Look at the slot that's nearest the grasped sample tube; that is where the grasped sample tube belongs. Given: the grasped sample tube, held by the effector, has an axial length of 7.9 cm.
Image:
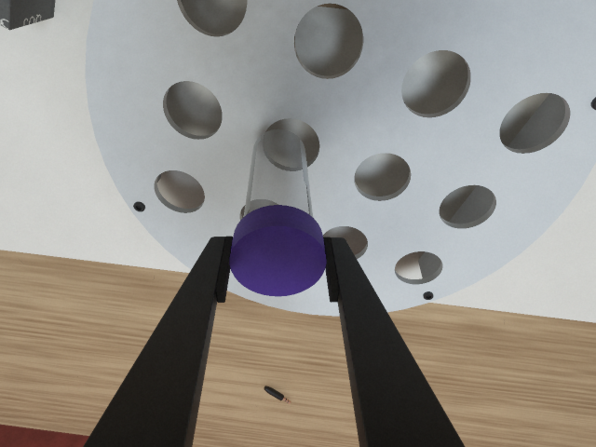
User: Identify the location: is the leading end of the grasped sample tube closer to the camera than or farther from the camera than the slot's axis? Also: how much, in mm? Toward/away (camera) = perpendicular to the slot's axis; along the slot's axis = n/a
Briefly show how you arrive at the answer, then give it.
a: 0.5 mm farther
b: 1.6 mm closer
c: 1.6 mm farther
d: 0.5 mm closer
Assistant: Leading end at (279, 153), slot at (290, 146)
Gap along the axis ≈ 7.4 mm
Pushed straight in, it lands at (280, 146)
Its miss has a component of 2.9 px farther from the camera
Scale that way ≈ 1.77 px/mm
Offset = 2.9 / 1.77 = 1.6 mm
Answer: c
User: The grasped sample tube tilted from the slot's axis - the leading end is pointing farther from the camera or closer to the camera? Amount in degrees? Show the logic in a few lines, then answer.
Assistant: Leading end at (279, 153)
50 mm back along its center line: (278, 211)
If it were straight, that would be at (263, 213)
The difference has a component of 4.0 px closer to the camera
At about 2.03 px/mm, that's 4.0 / 2.03 = 2.0 mm
Its back end leans asin(2.0 / 50) = 2° that way, so its leading end points farther from the camera
Answer: 2 degrees farther
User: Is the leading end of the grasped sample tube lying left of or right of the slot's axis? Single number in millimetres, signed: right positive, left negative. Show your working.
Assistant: Leading end at (279, 153), slot at (290, 146)
Gap along the axis ≈ 7.4 mm
Pushed straight in, it lands at (280, 146)
Its miss has a component of 9.7 px left
Scale that way ≈ 1.95 px/mm
Offset = 9.7 / 1.95 = 5.0 mm
Answer: -5.0
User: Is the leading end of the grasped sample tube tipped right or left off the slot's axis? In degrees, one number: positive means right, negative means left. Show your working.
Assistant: Leading end at (279, 153)
50 mm back along its center line: (278, 211)
If it were straight, that would be at (263, 213)
The difference has a component of 14.3 px right
At about 2.57 px/mm, that's 14.3 / 2.57 = 5.6 mm
Its back end leans asin(5.6 / 50) = 6° that way, so its leading end points left
Answer: -6
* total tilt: 7 degrees
